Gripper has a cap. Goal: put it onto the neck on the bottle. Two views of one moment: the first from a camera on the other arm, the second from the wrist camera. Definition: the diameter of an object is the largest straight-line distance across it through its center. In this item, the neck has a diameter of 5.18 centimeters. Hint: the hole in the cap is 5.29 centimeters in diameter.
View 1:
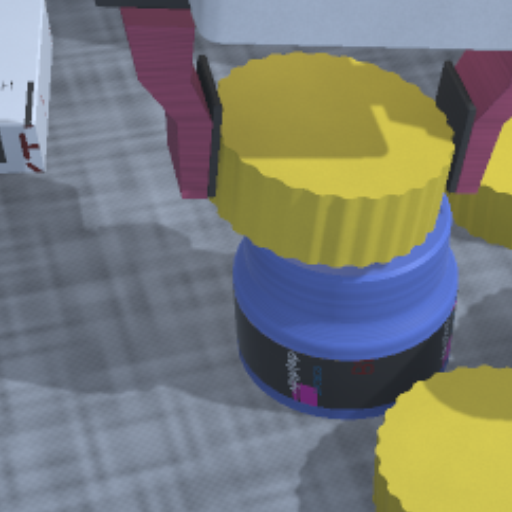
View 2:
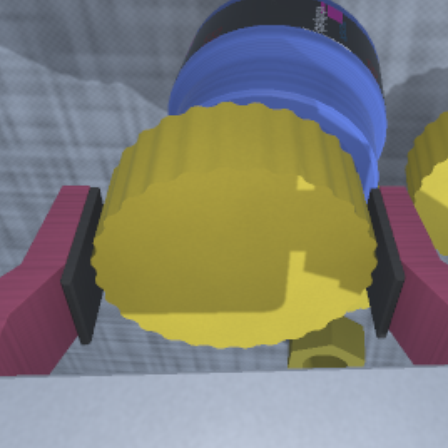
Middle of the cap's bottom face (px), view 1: [323, 190]
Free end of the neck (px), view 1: [348, 207]
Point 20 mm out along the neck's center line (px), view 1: [349, 139]
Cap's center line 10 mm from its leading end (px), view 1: [328, 155]
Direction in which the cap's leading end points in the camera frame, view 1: [-0.21, 0.63, 0.75]
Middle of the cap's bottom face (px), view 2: [237, 204]
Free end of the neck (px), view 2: [268, 183]
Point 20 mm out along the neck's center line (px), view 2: [259, 248]
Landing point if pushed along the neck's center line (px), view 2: [241, 183]
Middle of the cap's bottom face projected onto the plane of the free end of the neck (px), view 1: [323, 212]
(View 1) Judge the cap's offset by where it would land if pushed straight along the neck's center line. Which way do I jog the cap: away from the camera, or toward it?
away
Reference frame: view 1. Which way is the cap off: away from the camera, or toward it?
toward
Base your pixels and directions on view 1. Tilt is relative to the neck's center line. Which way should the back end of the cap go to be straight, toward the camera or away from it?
Toward the camera, by 2°.
